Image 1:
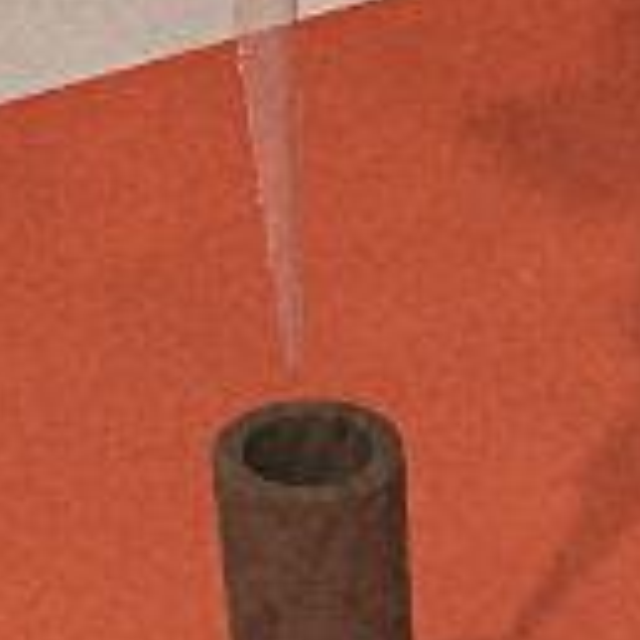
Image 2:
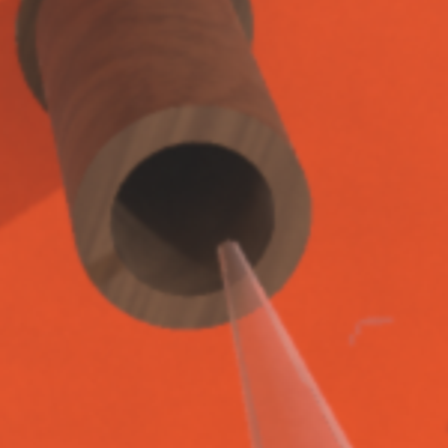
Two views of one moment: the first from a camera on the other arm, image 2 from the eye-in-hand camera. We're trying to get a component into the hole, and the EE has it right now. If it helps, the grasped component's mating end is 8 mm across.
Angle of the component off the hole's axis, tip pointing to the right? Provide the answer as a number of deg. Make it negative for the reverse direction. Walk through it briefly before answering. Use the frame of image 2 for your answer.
Tip at (228, 250)
30 mm back along its center line: (283, 405)
If it were straight, that would be at (280, 405)
The difference has a component of 2.8 px to the right
At about 14.59 px/mm, that's 2.8 / 14.59 = 0.2 mm
Its tail end leans asin(0.2 / 30) = 0° that way
Answer: 0
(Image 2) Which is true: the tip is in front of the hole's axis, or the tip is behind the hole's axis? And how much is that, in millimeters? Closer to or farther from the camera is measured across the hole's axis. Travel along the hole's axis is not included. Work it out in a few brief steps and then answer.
Image 2: tip at (228, 250), hole at (192, 219)
Image 1: tip at (294, 361), hole at (308, 449)
Let g be the gap along the axis, d the offset away from image 2's camera, and s the offset to the right in image 2
s ≈ 2.0 mm
In image 2 it looks 3.2 mm out along the axis: 0.36 g + 0.93 d - 0.01 s = 3.2
In image 1 it looks 8.3 mm out along the axis: 0.86 g + 0.35 d - 0.37 s = 8.3
Solving: g = 10.8 mm, d = -0.7 mm
Answer: in front, 0.7 mm
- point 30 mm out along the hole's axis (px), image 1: (287, 163)
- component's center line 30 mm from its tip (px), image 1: (269, 57)
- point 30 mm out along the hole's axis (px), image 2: (236, 362)
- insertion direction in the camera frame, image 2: [0.00, -0.42, 0.91]
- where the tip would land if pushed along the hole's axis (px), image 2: (212, 202)
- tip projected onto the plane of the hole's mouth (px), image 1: (301, 460)
